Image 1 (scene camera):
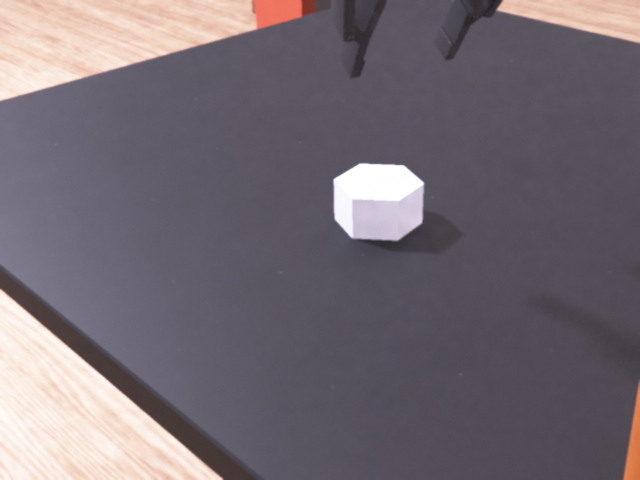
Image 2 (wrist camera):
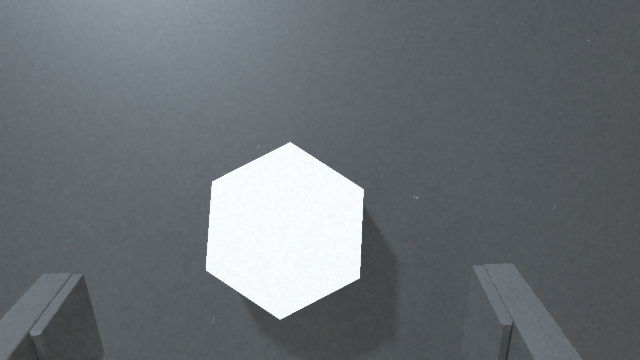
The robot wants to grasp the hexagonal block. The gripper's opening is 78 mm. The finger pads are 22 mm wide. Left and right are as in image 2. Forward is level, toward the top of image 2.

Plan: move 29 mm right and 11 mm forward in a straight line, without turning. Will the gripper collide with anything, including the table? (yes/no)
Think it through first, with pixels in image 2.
Path of the gripper's tip: [280, 311] to [416, 257]
Height above the table: 153 mm to 153 mm
Nothing is in the way.
Answer: no
